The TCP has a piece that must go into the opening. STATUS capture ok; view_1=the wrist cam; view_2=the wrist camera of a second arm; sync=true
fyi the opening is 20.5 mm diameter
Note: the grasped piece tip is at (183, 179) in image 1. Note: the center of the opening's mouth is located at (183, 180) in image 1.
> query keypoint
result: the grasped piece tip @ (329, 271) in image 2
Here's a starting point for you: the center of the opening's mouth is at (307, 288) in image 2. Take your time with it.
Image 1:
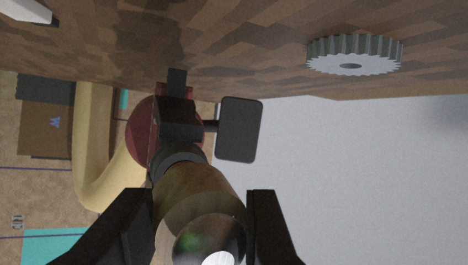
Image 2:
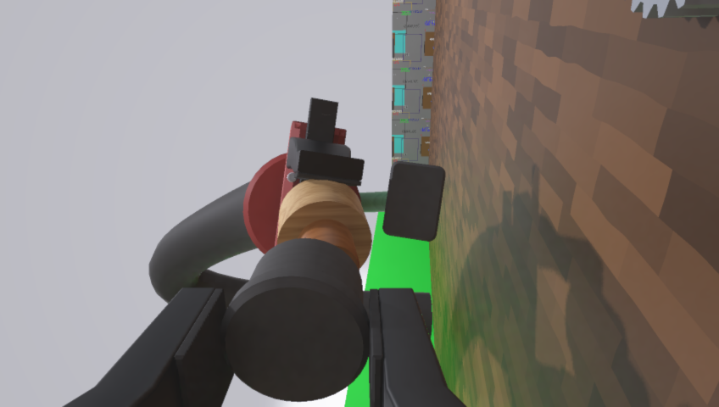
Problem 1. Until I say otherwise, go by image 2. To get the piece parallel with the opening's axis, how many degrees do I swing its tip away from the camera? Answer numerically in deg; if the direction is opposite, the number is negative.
-3

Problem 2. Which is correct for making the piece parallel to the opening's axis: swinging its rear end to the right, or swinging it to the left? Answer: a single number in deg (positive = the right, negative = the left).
9

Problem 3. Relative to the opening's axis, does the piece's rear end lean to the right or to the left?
left

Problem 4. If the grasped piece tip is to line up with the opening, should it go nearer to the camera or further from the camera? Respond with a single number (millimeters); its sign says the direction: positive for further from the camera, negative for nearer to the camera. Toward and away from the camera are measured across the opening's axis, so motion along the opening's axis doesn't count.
-1.2

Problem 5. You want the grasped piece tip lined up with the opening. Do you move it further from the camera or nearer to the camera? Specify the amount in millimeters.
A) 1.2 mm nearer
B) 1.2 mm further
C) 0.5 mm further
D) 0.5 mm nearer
A

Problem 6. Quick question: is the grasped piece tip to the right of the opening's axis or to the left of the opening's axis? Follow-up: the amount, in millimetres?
5.1 mm right

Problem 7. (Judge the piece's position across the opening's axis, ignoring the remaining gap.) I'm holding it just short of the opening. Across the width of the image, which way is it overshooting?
To the right.
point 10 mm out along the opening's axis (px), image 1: (186, 187)
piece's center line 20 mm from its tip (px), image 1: (193, 204)
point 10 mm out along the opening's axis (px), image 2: (311, 269)
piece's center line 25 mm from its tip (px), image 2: (323, 231)
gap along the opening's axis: 13.2 mm
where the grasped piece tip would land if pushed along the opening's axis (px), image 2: (325, 295)
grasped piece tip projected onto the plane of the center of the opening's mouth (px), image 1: (180, 170)
